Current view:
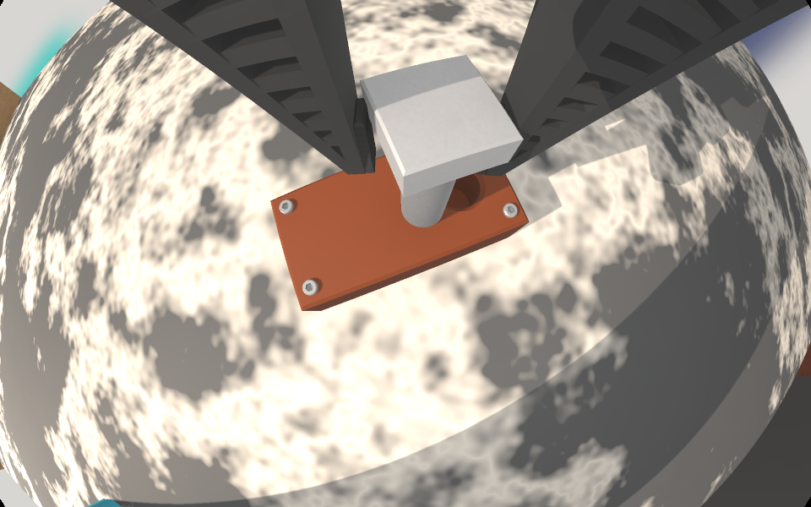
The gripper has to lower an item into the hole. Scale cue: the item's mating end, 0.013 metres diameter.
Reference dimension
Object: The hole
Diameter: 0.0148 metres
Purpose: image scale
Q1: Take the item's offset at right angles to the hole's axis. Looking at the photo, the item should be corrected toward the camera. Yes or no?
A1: No

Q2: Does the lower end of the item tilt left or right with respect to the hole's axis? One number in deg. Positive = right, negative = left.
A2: 0

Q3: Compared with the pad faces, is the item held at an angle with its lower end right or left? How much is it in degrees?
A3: 0°

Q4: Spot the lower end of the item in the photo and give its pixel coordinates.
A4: x=422, y=206

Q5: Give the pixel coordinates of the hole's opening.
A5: x=458, y=185

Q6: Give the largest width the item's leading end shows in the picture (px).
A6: 43 px

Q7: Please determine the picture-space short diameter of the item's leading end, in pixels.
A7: 40 px

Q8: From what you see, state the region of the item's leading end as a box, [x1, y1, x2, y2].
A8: [401, 187, 443, 227]

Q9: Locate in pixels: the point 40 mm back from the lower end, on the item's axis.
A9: x=435, y=132

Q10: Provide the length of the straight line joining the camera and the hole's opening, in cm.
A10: 9.5 cm

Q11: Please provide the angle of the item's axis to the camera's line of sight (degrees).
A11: 20°

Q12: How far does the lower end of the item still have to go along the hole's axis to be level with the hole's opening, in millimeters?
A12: 0 mm

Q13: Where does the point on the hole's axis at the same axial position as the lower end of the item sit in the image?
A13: x=458, y=184

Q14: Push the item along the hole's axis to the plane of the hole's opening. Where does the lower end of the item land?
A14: x=422, y=207

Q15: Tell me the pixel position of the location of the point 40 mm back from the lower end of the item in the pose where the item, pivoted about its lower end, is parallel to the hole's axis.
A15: x=435, y=132
